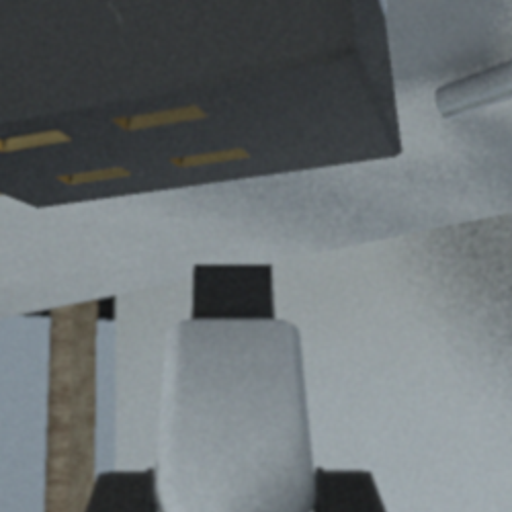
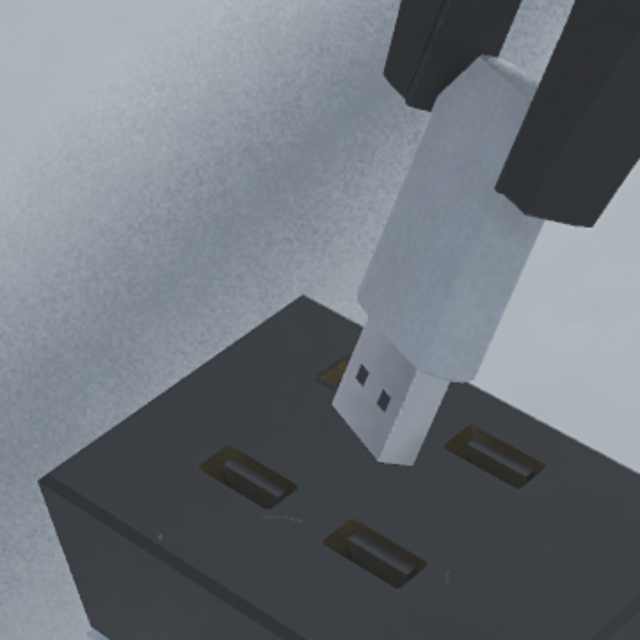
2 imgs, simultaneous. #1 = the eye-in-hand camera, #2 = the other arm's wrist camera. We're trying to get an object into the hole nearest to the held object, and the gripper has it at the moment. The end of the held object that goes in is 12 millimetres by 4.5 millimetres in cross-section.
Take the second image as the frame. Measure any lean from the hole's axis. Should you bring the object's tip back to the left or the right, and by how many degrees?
The right, 32°
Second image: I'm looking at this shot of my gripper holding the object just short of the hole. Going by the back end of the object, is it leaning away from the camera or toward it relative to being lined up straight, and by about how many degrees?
Away from the camera, 14°
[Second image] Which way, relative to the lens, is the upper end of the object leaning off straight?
Away from the lens
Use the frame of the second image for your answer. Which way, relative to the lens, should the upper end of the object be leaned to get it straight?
Toward the lens
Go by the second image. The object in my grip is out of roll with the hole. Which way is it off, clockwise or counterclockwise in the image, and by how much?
Clockwise, by 20°.
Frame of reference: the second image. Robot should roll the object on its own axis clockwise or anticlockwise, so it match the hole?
anticlockwise
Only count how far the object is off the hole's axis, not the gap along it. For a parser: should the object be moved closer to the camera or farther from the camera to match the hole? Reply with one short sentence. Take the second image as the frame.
It should be moved farther from the camera.
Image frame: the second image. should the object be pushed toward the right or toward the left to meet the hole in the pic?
toward the left
